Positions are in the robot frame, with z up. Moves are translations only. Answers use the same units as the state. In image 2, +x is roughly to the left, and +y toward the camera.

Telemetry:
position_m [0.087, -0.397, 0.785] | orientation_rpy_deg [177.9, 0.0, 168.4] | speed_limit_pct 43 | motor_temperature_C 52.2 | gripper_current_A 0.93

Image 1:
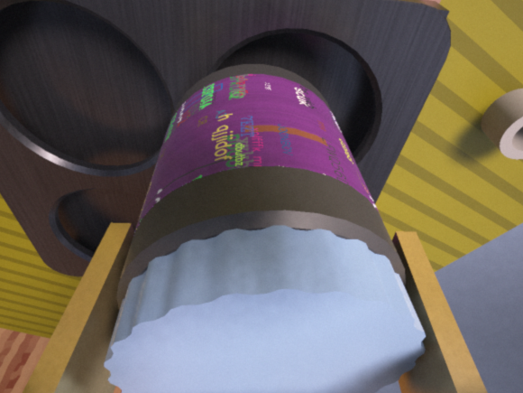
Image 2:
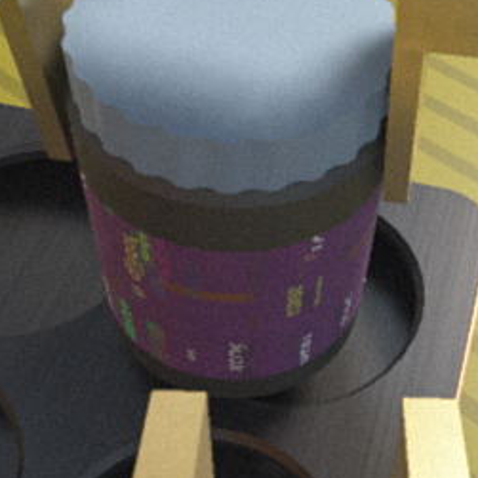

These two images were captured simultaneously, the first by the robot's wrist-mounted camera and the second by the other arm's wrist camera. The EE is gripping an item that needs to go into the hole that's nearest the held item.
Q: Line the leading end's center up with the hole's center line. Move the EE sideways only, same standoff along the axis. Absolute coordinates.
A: [0.072, -0.401, 0.785]
